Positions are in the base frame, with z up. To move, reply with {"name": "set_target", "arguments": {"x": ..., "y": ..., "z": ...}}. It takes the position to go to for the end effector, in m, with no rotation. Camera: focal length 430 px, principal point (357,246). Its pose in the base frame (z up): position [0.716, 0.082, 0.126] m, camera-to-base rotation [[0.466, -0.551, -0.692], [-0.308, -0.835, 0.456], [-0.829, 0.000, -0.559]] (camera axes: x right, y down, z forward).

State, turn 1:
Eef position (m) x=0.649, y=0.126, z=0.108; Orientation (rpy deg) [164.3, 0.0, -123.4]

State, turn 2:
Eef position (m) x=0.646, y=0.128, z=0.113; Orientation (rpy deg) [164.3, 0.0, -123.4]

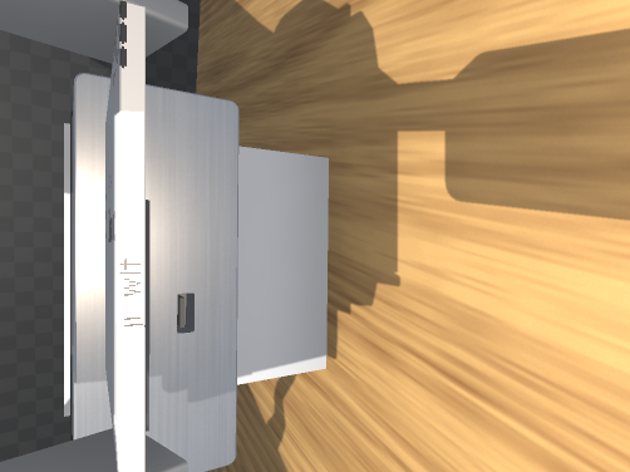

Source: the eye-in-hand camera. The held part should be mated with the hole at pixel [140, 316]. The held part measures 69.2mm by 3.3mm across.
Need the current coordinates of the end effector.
x=0.646, y=0.128, z=0.113
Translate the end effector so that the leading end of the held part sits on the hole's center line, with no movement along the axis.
{"name": "set_target", "arguments": {"x": 0.634, "y": 0.110, "z": 0.105}}
